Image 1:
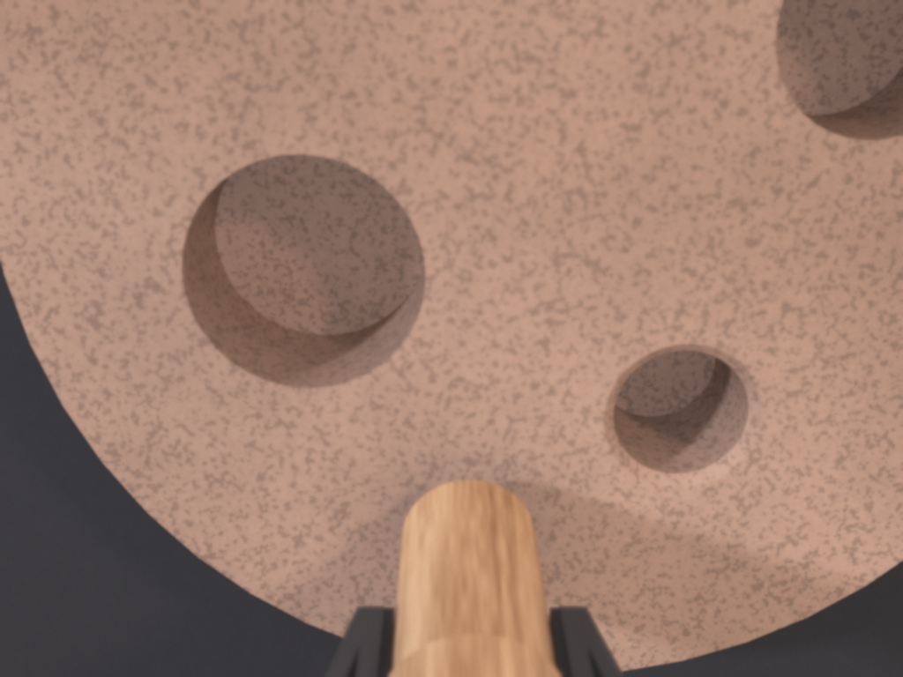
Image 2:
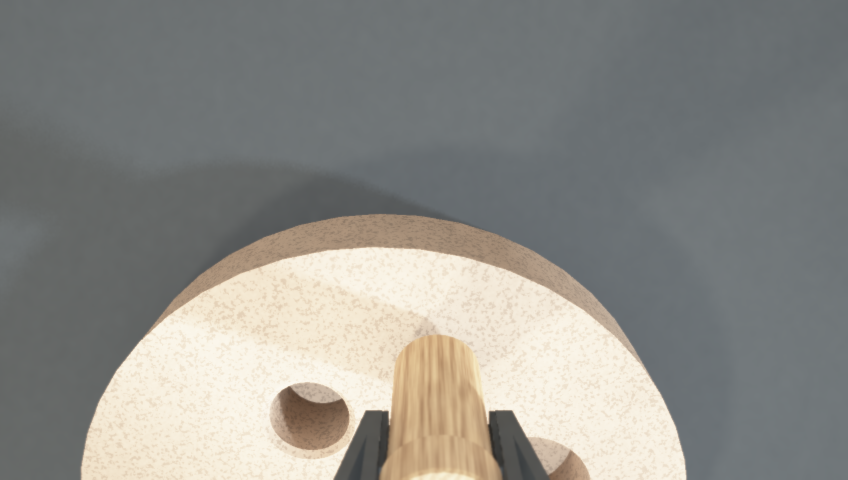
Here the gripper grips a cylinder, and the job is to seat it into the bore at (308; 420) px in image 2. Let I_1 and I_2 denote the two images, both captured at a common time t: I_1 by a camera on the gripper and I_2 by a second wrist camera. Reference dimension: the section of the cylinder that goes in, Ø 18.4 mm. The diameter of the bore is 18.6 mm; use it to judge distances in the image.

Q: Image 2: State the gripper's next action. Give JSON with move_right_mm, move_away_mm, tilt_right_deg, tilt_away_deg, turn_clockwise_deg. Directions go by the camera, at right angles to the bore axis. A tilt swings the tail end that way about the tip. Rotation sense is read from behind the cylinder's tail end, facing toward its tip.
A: {"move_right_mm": -26.8, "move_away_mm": 19.8, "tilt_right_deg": 0, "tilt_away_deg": 0, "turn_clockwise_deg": 0}
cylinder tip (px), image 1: (468, 539)
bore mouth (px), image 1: (683, 417)
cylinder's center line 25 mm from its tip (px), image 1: (472, 653)
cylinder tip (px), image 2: (436, 372)
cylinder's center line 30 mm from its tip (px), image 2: (439, 464)
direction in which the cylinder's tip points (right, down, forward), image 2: [0.00, -0.35, 0.94]
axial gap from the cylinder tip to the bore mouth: 5.2 mm
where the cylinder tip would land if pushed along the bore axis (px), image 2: (436, 360)
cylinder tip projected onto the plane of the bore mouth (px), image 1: (468, 520)
